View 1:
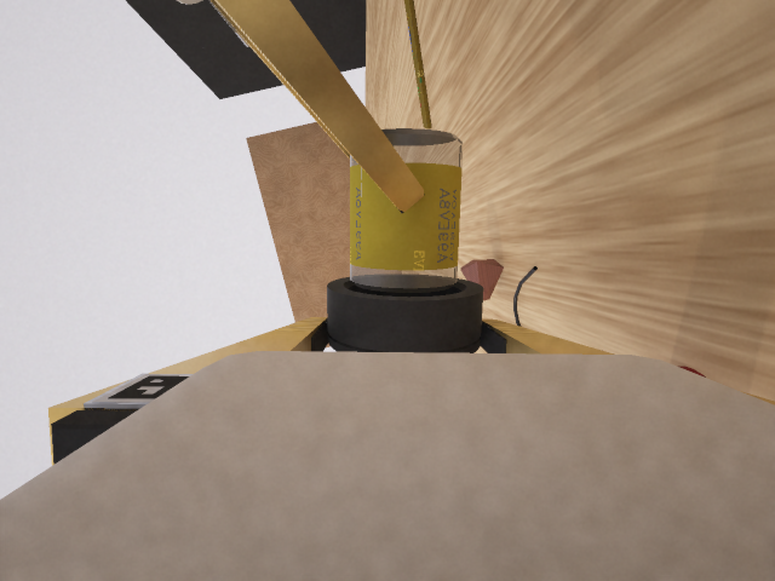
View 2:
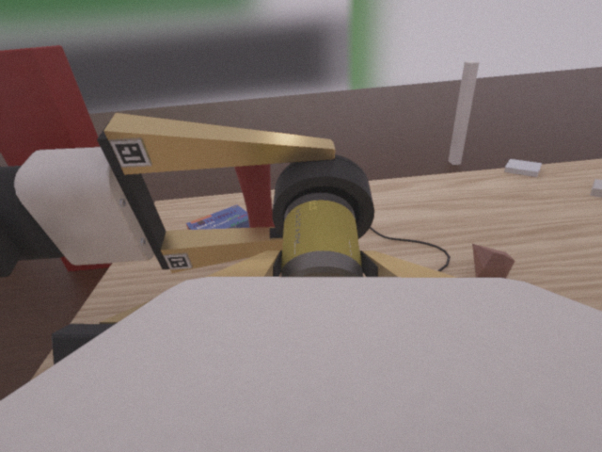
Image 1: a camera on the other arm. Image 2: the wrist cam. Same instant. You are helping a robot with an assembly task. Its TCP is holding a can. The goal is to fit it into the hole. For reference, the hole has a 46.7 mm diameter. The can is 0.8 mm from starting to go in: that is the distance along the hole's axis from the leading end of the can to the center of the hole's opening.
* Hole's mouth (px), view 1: x=404, y=284
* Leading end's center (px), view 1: x=403, y=283
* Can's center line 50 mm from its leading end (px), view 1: x=405, y=156
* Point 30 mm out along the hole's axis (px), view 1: x=406, y=210
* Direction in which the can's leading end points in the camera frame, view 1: [-0.01, 0.98, 0.18]
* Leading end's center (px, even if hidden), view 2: x=319, y=217
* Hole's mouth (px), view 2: x=323, y=217
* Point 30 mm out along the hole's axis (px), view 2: x=324, y=254
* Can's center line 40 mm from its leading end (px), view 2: x=321, y=269
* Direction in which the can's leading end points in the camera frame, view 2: [0.01, -0.71, 0.70]
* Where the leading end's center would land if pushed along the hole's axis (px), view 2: x=319, y=216
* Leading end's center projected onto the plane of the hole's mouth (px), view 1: x=403, y=285
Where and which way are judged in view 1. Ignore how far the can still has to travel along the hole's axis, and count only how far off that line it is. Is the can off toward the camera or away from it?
toward
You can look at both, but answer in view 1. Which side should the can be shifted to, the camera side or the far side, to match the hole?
The far side, 2.4 mm.
